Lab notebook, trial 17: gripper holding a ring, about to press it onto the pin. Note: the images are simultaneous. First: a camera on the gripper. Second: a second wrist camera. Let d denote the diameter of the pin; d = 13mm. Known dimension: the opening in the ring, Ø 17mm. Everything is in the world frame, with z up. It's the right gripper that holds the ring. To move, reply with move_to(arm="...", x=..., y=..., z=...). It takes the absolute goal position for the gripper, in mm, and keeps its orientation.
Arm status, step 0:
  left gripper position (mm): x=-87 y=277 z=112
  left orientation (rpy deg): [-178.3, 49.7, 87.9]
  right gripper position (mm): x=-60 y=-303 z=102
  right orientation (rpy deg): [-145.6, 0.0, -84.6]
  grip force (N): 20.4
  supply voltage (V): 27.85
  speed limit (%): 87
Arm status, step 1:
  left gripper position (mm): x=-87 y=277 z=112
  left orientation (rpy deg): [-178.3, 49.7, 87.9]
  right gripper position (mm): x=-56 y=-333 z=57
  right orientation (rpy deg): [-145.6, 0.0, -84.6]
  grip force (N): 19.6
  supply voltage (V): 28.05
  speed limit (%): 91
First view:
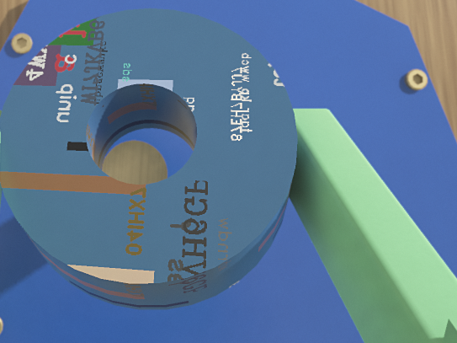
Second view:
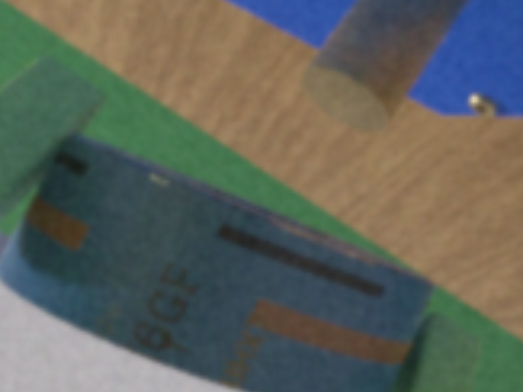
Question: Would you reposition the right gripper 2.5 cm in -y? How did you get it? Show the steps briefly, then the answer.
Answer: Now at x=-56 y=-333 z=57
Move by x=0 y=-25 z=0
x: -56 + 0 = -56
y: -333 - 25 = -358
z: 57 + 0 = 57
So: move_to(arm="right", x=-56, y=-358, z=57)
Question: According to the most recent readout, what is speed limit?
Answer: 91%
